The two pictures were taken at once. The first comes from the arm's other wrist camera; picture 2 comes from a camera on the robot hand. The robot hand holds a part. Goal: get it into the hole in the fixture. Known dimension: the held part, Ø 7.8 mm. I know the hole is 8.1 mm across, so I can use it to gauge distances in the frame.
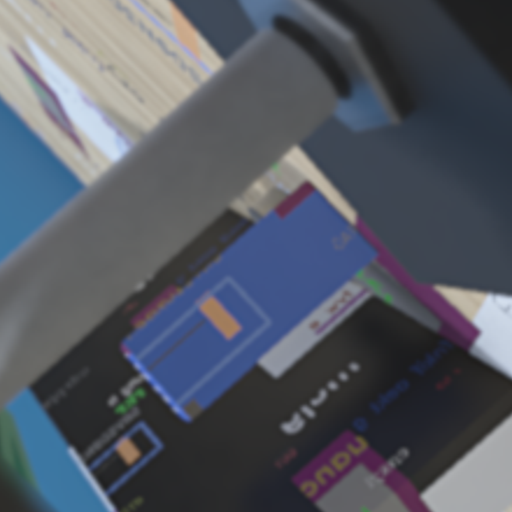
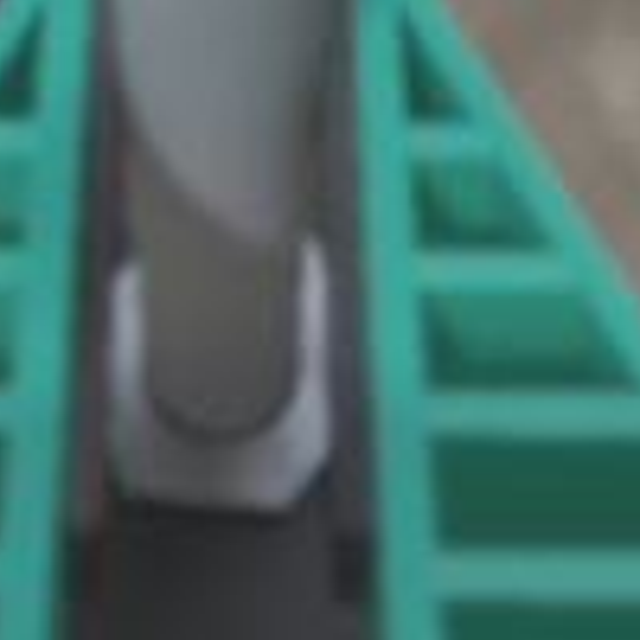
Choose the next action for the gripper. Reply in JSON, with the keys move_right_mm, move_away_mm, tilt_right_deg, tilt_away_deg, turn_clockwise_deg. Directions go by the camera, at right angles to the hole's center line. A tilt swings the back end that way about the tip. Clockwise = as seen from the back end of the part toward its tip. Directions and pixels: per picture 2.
{"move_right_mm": 0.0, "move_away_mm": 0.1, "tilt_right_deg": 0, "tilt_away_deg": 0, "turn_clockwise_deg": 0}
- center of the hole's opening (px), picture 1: [311, 57]
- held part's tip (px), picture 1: [298, 70]
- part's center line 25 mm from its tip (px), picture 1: [36, 304]
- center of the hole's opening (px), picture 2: [222, 360]
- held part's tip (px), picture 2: [221, 354]
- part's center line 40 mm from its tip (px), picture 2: [220, 37]
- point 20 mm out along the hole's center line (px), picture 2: [223, 223]
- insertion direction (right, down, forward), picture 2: [0.00, 0.53, 0.85]
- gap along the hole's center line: 1.3 mm
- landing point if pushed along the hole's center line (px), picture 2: [221, 362]
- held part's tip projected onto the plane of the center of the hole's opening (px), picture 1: [312, 58]
